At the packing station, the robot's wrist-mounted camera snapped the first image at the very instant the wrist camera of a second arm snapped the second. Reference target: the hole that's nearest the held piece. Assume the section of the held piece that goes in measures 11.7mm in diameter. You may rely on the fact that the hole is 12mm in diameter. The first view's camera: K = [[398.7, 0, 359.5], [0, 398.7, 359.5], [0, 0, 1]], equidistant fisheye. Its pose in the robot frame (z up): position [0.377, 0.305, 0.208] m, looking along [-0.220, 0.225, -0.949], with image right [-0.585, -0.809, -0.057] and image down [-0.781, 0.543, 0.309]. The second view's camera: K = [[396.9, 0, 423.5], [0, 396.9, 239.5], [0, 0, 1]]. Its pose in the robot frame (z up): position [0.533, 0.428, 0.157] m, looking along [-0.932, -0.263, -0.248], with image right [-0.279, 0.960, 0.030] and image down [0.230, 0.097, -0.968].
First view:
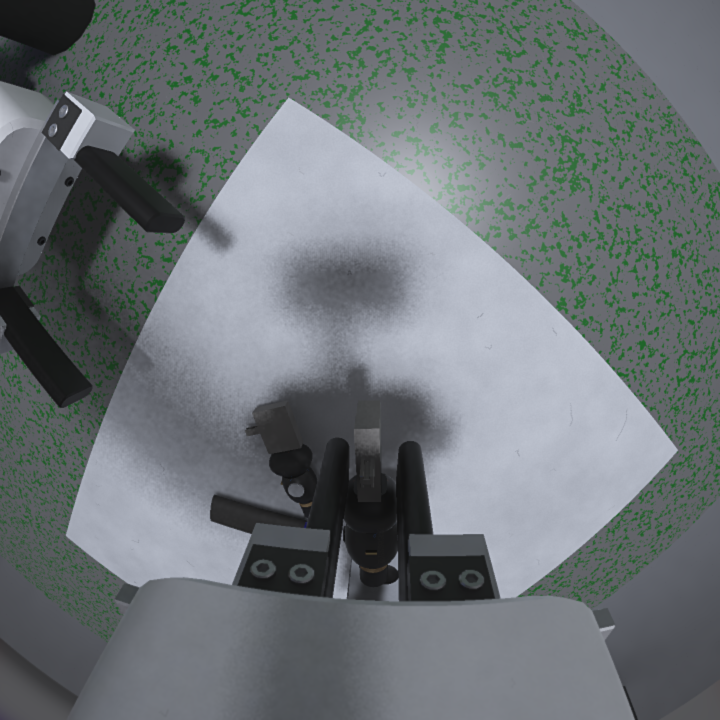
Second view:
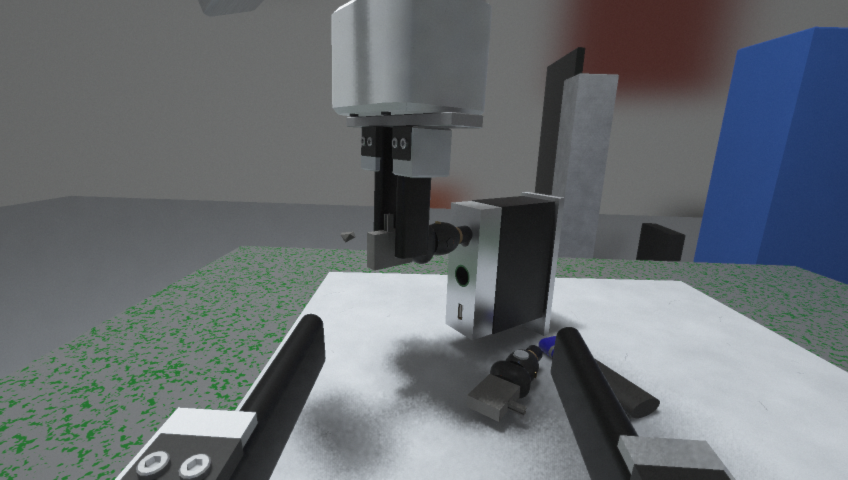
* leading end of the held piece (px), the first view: [373, 577]
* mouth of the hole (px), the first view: [385, 574]
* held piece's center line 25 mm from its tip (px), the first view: [372, 536]
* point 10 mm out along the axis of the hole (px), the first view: [387, 559]
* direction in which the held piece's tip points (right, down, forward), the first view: [0.04, 0.95, 0.31]
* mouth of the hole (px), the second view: [464, 238]
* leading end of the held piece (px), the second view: [466, 233]
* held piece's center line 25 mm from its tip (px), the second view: [439, 238]
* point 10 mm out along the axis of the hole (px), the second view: [453, 240]
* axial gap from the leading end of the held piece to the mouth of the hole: 2.6 mm
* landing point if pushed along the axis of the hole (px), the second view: [469, 233]
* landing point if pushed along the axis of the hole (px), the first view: [373, 581]
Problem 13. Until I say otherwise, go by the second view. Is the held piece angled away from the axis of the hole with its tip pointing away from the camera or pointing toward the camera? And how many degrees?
5 degrees away
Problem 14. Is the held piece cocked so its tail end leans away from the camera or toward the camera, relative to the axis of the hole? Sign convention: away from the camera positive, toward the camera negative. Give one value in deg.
-5
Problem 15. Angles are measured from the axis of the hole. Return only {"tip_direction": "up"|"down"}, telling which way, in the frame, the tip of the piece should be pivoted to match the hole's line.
{"tip_direction": "down"}
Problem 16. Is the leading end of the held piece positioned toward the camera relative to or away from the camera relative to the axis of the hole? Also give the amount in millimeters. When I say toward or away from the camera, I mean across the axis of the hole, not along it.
6.2 mm toward
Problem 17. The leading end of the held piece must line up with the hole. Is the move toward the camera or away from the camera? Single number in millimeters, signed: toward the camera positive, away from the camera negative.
-6.2
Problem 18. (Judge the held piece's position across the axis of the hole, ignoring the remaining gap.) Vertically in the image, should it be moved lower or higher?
Lower
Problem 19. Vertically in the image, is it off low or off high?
High
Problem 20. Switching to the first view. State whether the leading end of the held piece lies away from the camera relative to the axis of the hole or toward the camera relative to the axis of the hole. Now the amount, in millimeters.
5.0 mm toward
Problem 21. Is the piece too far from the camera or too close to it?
Too close to the camera, by 5.0 mm.
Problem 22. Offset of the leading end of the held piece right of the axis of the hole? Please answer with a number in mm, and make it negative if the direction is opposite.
-4.6
